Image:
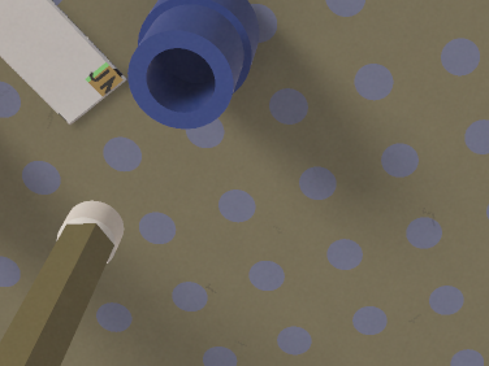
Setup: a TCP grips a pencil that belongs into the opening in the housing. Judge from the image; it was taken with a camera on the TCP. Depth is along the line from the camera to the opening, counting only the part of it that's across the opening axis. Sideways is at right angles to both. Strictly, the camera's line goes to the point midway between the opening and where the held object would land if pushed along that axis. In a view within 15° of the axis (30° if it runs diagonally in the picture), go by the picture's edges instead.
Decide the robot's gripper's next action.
Tilt the pencil's tail end 2 degrees away from the viewer, pivoting on its leading end. Move the pencil 2 mm to the right. Then slide it straight in.
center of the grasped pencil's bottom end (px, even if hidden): (96, 223)
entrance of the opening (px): (180, 80)
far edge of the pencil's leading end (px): (88, 240)
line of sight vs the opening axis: 23 degrees
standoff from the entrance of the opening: 71 mm
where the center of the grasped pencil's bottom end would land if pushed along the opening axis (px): (168, 83)
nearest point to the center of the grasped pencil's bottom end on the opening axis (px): (112, 220)
